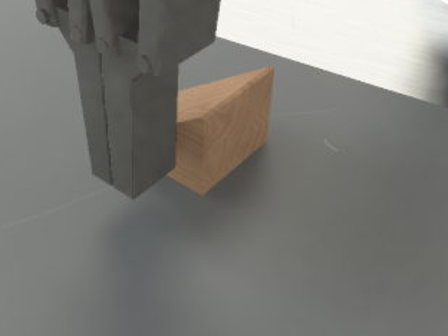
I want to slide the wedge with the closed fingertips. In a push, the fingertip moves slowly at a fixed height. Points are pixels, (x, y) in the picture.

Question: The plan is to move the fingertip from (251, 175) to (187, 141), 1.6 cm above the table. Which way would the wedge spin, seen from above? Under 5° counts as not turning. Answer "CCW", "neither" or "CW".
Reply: CW

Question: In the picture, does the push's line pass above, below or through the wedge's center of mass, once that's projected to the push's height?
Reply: Below it

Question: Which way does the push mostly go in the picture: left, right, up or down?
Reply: left
